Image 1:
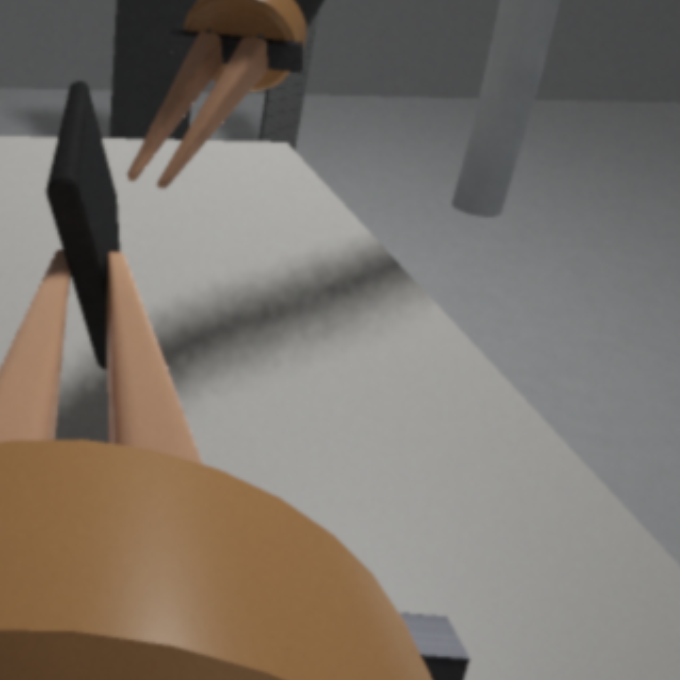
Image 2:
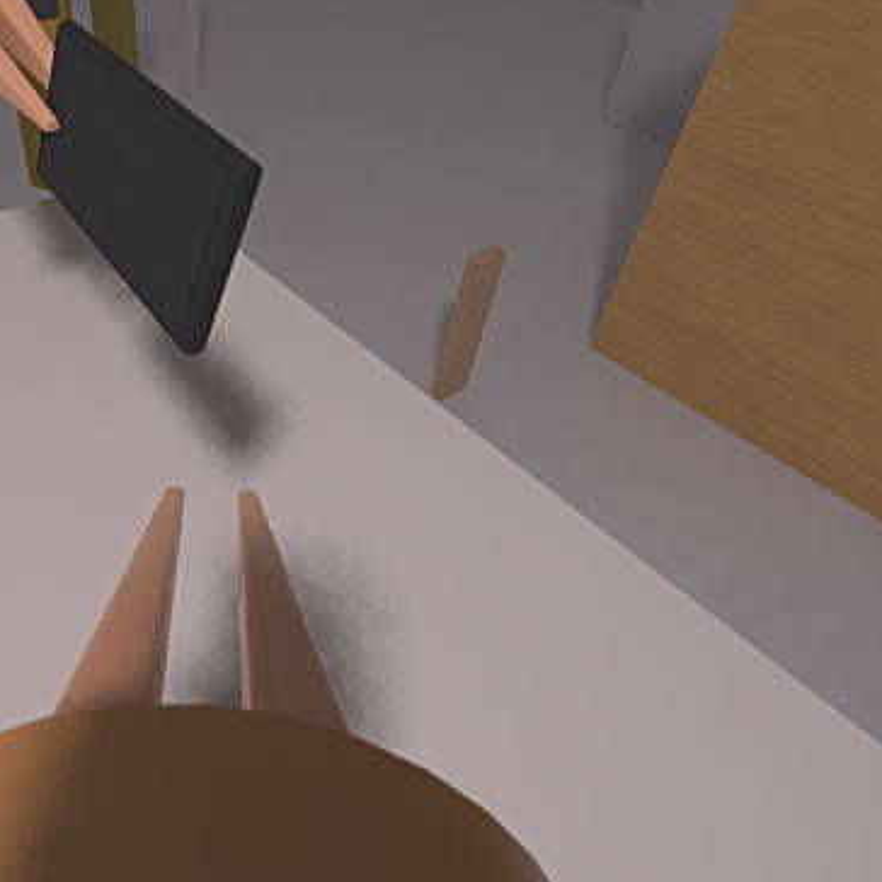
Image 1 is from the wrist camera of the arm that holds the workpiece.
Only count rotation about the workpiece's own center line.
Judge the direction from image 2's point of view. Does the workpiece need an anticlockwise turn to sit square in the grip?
yes
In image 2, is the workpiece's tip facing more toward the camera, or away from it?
toward
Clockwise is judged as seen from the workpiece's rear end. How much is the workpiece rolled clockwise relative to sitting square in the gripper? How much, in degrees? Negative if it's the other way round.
-17
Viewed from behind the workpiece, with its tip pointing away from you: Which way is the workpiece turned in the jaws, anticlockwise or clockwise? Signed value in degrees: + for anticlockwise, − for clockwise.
17
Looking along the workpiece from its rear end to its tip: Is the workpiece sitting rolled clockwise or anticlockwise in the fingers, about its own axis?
anticlockwise
